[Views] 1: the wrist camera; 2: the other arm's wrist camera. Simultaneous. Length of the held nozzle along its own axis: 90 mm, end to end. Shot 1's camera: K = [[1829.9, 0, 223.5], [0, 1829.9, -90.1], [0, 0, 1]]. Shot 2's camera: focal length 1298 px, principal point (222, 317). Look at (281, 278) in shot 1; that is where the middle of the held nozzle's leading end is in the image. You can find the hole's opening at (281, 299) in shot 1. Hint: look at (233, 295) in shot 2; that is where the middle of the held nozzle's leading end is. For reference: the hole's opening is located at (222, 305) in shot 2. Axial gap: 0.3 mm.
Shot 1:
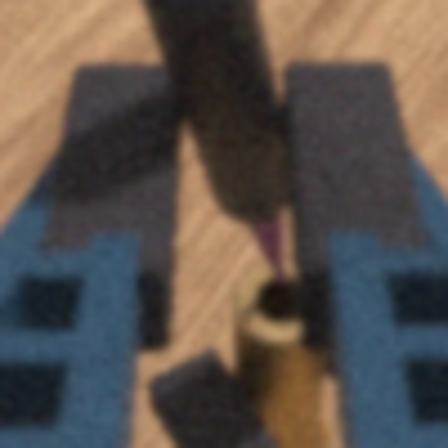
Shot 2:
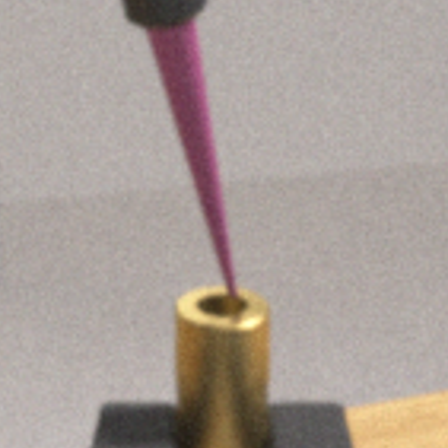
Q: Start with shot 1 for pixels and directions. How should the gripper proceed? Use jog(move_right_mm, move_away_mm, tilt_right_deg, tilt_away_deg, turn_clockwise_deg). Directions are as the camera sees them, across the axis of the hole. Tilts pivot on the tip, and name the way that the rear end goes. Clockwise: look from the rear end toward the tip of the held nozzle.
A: jog(0.1, -2.6, 5, 13, 0)
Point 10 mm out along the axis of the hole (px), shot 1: (282, 257)
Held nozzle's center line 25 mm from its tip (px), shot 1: (263, 215)
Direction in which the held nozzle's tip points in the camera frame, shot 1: [0.10, 0.44, 0.89]
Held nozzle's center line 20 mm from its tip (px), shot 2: (198, 145)
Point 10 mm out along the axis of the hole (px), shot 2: (222, 225)
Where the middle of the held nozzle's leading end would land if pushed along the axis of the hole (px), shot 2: (233, 297)
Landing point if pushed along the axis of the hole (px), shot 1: (281, 279)
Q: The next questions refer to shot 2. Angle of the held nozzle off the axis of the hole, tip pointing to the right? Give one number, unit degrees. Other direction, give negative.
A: 11
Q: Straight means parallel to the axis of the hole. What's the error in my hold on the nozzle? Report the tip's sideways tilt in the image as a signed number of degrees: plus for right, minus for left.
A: 11°
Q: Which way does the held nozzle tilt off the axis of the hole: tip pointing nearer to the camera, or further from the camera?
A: Further
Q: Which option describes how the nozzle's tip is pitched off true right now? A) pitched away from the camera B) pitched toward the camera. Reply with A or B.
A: A
